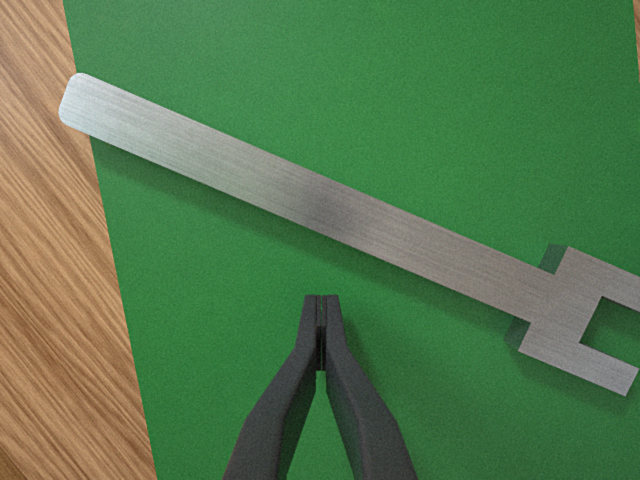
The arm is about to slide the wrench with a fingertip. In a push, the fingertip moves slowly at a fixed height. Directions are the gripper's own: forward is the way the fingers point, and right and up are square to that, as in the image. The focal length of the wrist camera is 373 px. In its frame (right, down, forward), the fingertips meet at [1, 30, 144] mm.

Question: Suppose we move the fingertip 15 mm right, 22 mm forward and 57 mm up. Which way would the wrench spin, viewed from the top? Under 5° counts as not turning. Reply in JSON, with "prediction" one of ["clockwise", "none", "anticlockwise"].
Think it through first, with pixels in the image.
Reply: The push goes from [321, 316] to [361, 156].
In the image, it goes mostly up.
The center of mass is at [388, 233].
The push's line passes left of the center of mass.
Pushing up, left of the center of mass, turns it clockwise.
Answer: {"prediction": "clockwise"}
